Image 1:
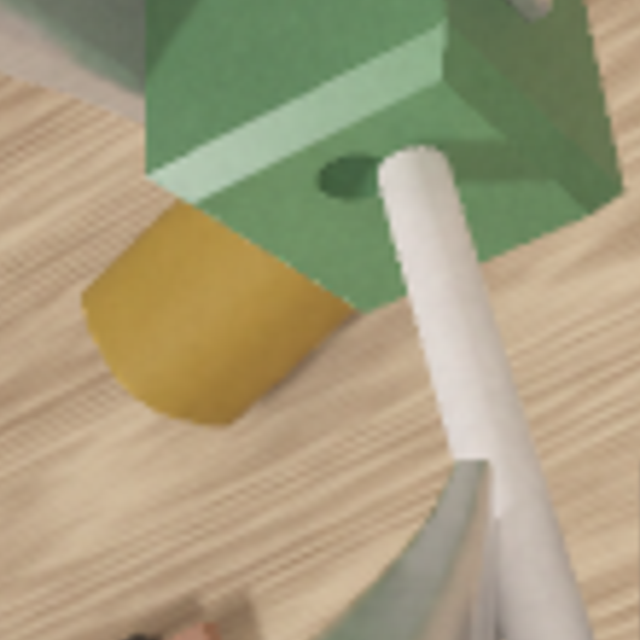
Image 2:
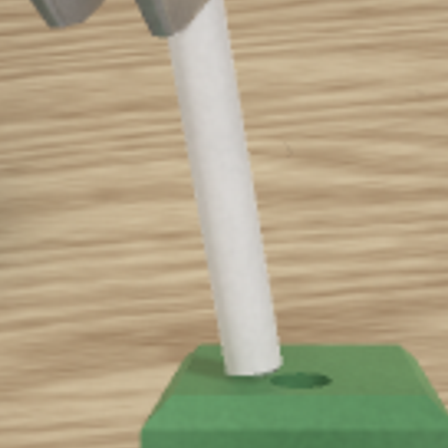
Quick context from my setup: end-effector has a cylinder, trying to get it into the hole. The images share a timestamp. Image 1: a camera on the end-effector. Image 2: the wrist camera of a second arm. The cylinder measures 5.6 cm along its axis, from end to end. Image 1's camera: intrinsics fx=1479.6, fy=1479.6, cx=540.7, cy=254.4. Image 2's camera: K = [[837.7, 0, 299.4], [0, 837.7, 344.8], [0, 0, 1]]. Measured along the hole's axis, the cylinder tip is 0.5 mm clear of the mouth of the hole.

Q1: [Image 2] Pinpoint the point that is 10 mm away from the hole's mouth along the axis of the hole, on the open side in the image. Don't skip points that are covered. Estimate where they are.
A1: [300, 267]
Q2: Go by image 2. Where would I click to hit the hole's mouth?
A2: [300, 380]
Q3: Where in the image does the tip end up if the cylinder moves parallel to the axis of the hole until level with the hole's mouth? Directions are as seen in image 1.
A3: [411, 161]
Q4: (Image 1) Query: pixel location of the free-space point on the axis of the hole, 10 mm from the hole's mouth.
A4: [366, 298]
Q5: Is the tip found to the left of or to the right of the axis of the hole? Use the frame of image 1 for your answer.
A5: Right
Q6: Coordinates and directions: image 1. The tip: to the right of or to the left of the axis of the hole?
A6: Right
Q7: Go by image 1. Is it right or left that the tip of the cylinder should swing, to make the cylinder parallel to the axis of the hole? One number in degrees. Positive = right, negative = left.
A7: 7
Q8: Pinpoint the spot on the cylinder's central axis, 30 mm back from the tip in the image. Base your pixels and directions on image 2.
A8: [195, 21]
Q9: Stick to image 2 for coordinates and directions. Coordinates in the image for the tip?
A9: [254, 372]
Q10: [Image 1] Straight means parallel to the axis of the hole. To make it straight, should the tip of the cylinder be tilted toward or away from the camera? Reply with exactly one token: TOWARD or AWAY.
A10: TOWARD
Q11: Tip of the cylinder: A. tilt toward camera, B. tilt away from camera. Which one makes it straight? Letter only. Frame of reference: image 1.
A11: A
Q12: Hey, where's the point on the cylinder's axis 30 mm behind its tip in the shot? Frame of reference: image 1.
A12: [520, 542]
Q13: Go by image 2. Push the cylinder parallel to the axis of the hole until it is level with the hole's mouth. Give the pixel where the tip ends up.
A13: [254, 377]
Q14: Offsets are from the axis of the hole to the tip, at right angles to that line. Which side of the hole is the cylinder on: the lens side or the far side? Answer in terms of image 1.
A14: the lens side
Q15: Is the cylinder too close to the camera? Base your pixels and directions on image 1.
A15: Yes.
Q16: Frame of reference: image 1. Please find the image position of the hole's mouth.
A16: [355, 177]
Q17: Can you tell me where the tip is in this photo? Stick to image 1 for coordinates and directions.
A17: [411, 167]
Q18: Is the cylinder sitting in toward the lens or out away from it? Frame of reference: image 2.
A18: out
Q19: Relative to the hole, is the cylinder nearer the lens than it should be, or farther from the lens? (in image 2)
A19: Farther
